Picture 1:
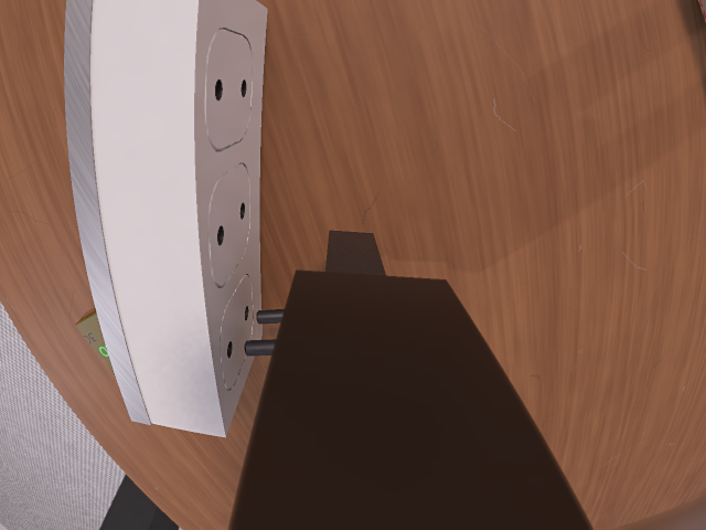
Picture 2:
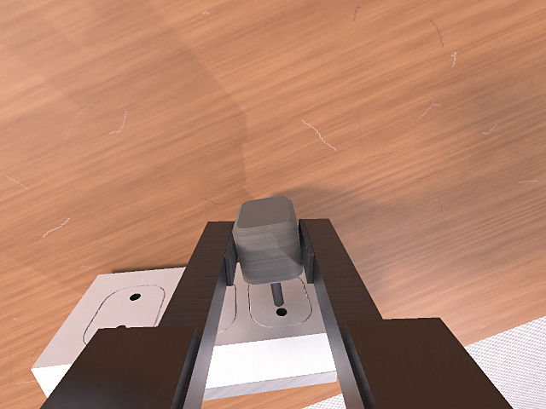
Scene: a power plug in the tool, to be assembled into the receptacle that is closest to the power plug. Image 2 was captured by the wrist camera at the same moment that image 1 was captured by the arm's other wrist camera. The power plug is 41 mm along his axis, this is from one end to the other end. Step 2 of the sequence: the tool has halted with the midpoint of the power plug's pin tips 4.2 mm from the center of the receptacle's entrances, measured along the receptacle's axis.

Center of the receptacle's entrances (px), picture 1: [238, 330]
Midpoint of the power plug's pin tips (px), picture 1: [252, 331]
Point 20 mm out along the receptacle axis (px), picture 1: [304, 337]
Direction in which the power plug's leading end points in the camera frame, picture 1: [-1.00, 0.07, -0.01]
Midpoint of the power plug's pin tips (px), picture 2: [278, 289]
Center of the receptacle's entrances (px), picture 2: [278, 296]
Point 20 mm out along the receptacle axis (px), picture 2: [278, 261]
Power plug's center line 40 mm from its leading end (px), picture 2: [264, 211]
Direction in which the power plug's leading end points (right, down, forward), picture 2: [0.15, 0.92, 0.35]
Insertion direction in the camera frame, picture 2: [0.01, 0.91, 0.41]
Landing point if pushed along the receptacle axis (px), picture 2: [278, 296]
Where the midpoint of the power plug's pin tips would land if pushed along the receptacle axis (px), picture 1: [238, 330]
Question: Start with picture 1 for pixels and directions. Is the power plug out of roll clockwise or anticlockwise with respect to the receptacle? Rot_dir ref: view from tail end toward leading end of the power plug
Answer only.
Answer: Clockwise
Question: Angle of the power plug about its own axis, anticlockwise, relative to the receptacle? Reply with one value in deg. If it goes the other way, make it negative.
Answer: -6
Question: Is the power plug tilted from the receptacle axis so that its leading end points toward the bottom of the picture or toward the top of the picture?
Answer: Down
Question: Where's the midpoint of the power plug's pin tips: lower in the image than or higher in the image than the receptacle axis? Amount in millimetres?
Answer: 0.0 mm
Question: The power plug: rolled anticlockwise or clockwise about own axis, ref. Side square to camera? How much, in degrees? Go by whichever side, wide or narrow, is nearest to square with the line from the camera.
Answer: Anticlockwise, 28 degrees
